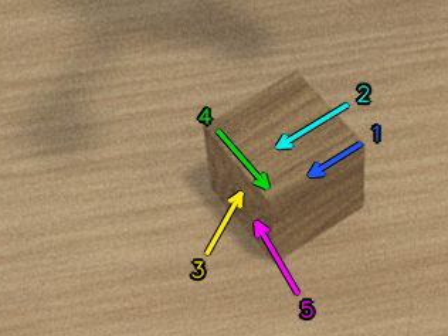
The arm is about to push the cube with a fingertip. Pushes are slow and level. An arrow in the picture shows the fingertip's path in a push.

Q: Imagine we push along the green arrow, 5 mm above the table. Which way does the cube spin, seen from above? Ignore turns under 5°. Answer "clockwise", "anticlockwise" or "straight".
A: anticlockwise
